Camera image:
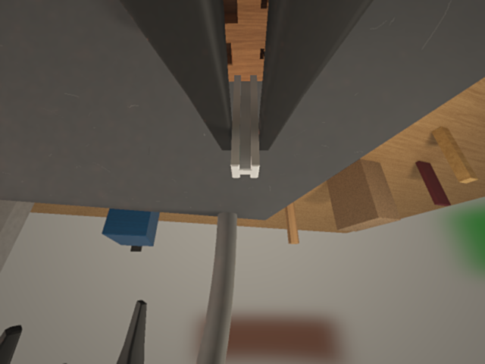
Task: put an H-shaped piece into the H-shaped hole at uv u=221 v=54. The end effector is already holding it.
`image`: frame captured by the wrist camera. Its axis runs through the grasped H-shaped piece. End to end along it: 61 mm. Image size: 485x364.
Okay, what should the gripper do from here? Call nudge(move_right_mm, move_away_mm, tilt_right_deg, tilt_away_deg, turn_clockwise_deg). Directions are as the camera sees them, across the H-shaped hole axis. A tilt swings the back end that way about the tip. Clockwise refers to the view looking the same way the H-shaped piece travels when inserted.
nudge(-16.9, 7.7, 1, -2, 0)
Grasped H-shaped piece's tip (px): (245, 84)
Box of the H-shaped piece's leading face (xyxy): [235, 75, 255, 92]
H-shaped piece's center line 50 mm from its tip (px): (245, 152)
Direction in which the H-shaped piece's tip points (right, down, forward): [0.01, -0.91, 0.41]
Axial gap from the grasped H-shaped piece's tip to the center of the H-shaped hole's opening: 41.0 mm
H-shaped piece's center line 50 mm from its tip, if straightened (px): (246, 150)
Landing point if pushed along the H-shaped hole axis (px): (244, 45)
